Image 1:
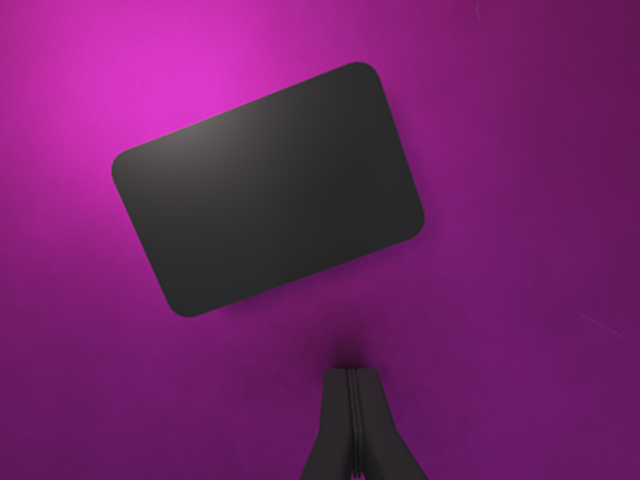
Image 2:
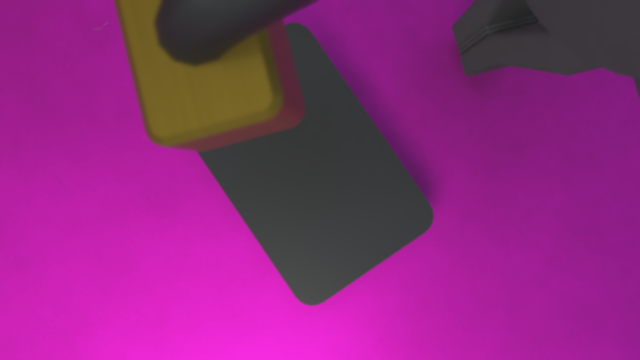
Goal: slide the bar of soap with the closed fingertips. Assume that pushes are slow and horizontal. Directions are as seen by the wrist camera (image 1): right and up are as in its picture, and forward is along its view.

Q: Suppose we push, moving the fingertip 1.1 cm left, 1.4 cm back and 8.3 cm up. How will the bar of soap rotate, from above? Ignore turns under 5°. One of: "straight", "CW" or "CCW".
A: CCW
